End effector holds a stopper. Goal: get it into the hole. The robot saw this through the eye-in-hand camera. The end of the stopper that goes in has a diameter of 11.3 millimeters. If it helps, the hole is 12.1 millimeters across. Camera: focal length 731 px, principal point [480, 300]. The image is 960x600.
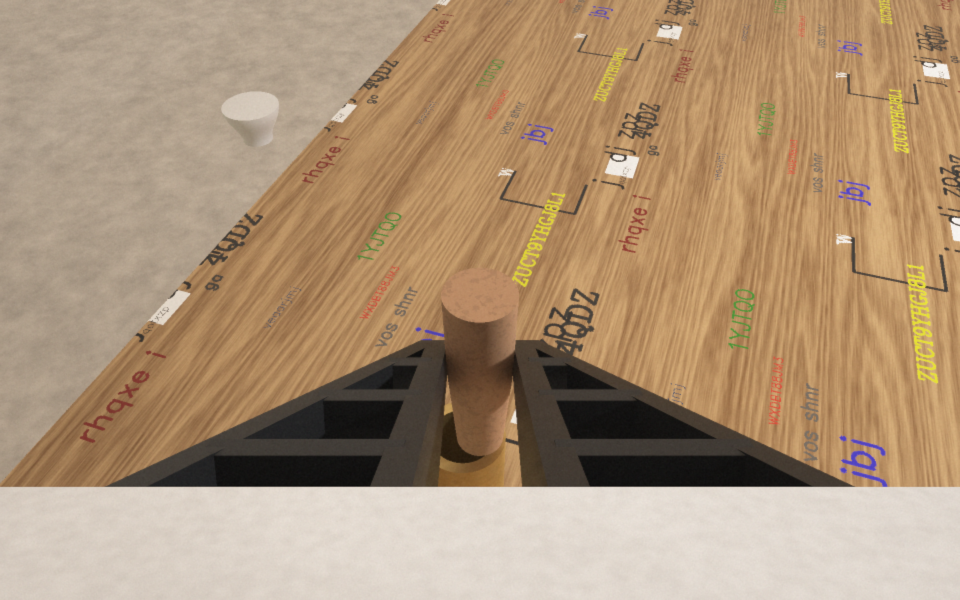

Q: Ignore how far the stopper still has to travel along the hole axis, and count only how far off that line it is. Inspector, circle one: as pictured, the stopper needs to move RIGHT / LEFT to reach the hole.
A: Left
